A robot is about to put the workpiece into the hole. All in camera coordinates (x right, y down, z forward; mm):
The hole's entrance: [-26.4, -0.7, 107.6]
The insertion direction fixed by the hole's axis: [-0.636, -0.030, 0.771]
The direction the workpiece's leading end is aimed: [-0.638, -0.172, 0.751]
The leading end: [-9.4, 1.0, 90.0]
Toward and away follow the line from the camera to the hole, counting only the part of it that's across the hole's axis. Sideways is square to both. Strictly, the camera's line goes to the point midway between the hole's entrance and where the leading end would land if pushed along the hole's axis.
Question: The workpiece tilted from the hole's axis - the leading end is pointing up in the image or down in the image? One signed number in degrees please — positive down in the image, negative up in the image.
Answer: -8
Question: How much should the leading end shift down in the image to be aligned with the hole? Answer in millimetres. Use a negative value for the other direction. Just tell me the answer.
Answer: -0.9
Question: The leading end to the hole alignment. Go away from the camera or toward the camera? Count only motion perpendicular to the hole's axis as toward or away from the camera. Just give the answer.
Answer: toward
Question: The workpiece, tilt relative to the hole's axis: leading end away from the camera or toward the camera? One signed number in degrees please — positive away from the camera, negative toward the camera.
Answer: -1
